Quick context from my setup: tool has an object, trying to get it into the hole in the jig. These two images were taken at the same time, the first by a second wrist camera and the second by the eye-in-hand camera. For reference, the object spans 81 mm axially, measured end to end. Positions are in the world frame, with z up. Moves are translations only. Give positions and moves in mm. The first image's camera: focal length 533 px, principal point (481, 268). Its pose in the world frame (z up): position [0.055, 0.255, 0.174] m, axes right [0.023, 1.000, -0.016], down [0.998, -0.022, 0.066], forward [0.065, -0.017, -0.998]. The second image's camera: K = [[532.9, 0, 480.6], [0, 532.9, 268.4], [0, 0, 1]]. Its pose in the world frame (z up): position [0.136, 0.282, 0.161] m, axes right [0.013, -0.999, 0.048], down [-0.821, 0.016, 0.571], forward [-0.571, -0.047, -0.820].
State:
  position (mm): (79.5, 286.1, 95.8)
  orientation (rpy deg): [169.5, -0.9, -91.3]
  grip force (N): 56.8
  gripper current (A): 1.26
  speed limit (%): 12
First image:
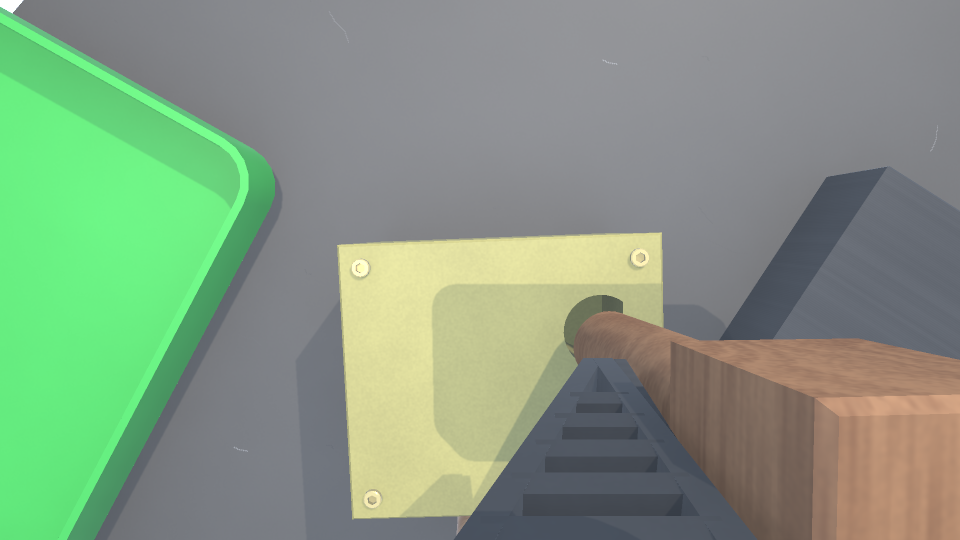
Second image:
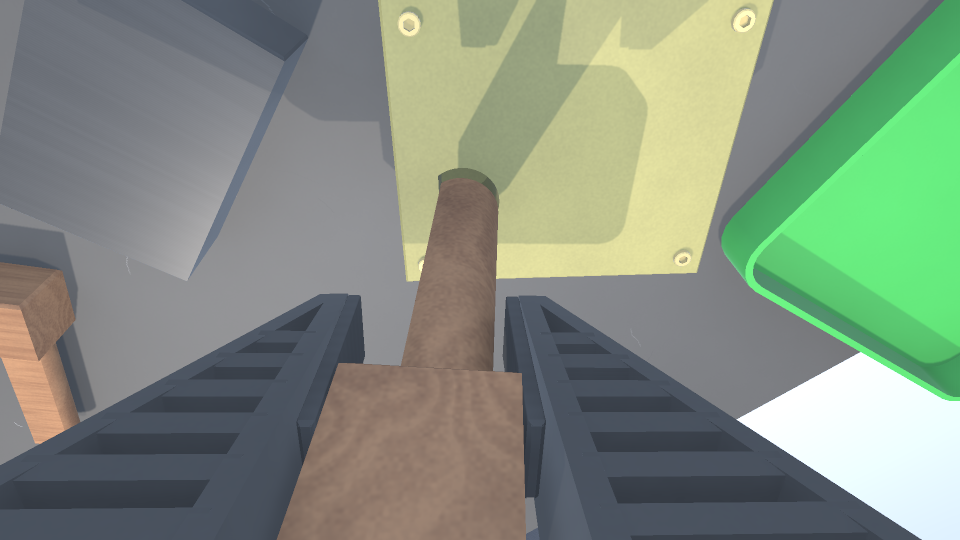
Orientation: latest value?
[169.5, -0.9, -91.3]
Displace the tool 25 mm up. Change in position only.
(0.0, 0.0, 25.0)
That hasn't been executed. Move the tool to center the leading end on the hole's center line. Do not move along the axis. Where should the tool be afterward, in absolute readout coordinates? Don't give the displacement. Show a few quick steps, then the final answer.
Now at (79.5, 286.1, 95.8)
Move by (-2.0, -0.1, 0.0)
x: 79.5 - 2.0 = 77.5
y: 286.1 - 0.1 = 286.0
z: 95.8 + 0.0 = 95.8
=> (77.5, 286.0, 95.8)
